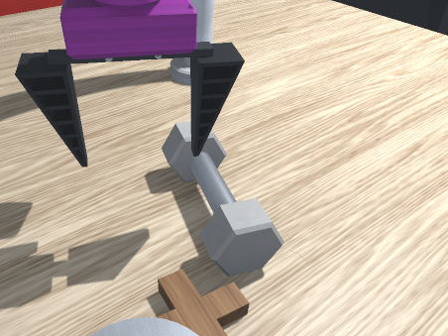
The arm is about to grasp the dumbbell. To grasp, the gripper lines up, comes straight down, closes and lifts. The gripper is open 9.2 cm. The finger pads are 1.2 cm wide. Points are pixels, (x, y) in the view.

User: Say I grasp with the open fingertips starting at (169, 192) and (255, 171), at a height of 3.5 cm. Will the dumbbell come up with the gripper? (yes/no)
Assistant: no
